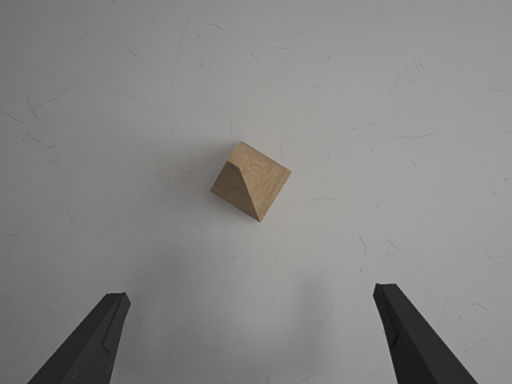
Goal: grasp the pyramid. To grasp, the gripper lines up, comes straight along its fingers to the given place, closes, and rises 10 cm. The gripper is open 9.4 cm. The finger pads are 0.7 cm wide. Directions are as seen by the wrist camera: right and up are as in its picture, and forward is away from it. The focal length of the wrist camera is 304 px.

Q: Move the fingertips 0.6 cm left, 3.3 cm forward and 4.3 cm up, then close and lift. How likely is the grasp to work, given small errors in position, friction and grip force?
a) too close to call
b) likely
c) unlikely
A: a

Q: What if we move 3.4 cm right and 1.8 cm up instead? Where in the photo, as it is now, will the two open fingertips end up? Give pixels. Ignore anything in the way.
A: (217, 251) and (465, 241)

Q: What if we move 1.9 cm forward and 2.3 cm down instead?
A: (146, 332) and (356, 326)
